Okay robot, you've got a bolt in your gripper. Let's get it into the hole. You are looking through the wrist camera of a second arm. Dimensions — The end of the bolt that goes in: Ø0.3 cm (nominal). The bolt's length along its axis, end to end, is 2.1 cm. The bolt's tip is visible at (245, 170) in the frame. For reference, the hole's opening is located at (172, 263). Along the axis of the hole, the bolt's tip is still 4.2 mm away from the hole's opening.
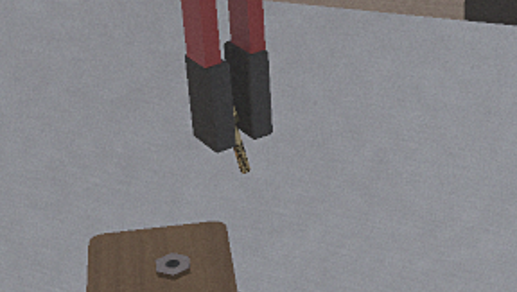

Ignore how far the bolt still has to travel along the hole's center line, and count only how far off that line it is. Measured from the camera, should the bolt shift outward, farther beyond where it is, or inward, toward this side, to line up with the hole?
Inward

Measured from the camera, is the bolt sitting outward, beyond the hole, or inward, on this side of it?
Outward

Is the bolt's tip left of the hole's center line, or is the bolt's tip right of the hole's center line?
right

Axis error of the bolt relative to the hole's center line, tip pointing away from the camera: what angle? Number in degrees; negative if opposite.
12

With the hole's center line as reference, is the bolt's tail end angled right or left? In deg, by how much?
10° left

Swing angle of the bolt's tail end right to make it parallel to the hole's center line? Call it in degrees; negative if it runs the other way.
10
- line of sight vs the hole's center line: 55°
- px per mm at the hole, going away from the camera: 2.3
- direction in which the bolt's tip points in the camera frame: [0.18, 0.65, 0.73]
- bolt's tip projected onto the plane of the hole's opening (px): (246, 183)
